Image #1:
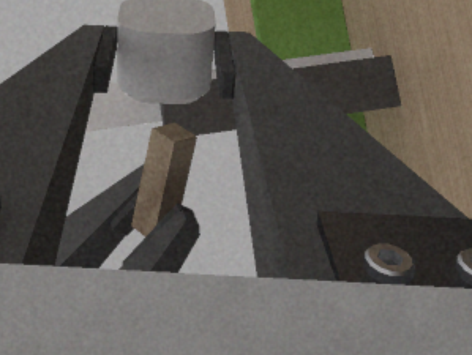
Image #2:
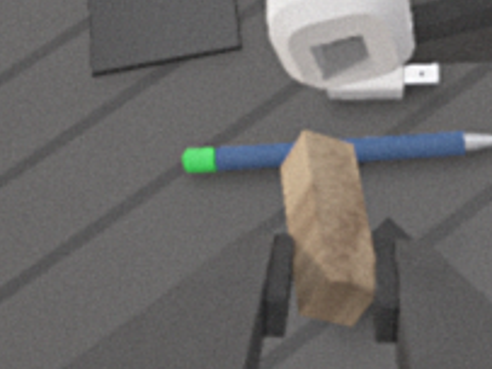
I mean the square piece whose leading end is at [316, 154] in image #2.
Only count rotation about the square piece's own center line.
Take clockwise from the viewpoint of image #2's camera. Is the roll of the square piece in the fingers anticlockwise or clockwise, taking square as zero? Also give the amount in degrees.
25 degrees clockwise
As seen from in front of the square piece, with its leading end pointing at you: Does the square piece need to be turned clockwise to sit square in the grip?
Yes
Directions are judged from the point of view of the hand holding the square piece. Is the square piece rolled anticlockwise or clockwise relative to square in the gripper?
Clockwise
